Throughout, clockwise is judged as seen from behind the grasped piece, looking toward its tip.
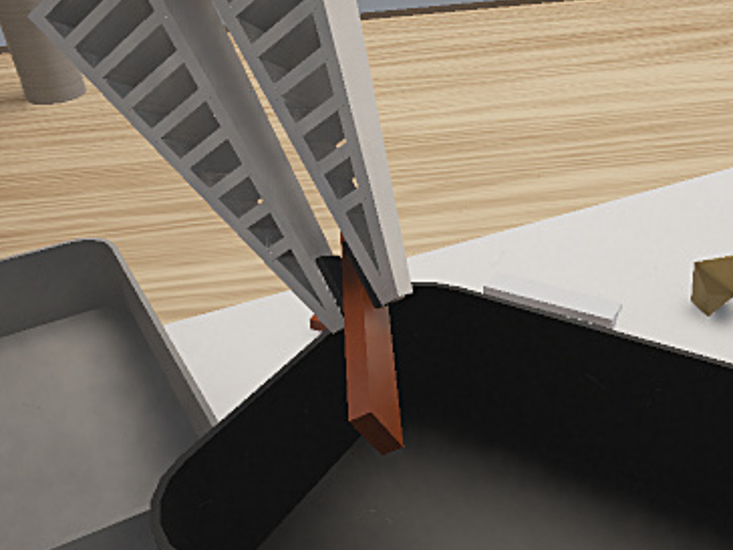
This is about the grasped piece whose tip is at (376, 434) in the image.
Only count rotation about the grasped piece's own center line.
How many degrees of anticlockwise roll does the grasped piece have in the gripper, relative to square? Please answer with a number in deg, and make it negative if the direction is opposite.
5
